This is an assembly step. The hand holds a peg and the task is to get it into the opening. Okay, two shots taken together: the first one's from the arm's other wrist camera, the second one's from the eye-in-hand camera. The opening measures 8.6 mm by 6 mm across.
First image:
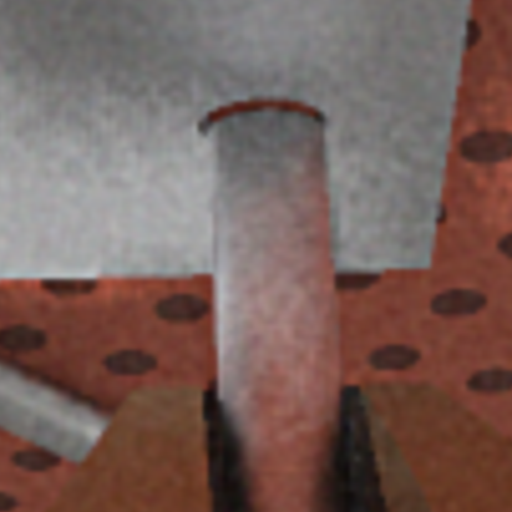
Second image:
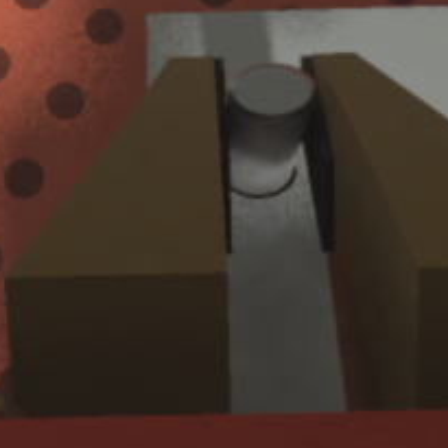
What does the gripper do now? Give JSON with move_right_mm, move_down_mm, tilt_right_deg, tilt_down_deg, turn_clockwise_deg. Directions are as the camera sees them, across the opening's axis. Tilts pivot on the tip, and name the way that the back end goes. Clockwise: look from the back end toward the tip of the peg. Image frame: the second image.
{"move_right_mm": 0.2, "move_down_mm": -0.2, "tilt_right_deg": 0, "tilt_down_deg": 0, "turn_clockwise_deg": 0}
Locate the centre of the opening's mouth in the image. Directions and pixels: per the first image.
(263, 125)
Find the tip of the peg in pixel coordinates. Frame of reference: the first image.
(265, 126)
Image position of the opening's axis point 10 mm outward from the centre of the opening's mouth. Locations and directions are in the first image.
(270, 254)
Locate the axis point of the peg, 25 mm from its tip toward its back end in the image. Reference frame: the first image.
(285, 472)
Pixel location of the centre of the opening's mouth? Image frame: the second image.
(258, 171)
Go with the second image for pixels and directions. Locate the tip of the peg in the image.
(257, 172)
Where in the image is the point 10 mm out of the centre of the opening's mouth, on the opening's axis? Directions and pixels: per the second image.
(261, 155)
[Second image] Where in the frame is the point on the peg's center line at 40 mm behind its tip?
(272, 92)
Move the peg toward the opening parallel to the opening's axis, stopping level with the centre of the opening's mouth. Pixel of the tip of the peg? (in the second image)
(257, 172)
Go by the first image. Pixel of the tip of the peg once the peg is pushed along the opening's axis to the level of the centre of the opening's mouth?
(265, 124)
